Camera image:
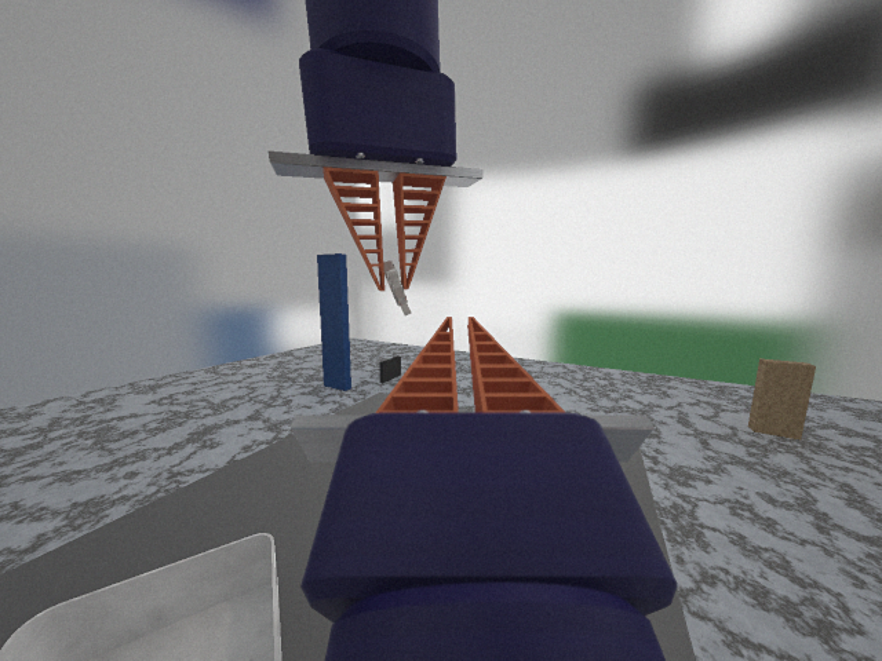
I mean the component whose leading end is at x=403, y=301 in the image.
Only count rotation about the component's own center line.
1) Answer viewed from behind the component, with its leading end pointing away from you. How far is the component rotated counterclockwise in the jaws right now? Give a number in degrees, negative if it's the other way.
-20
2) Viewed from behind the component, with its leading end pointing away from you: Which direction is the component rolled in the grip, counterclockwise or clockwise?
Clockwise
